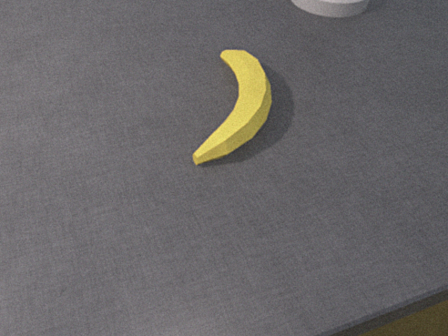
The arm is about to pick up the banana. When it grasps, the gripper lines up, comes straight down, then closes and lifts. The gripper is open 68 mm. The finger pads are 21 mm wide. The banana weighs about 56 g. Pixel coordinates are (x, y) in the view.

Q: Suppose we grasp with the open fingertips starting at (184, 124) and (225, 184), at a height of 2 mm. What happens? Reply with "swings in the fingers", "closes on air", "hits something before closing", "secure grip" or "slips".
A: secure grip
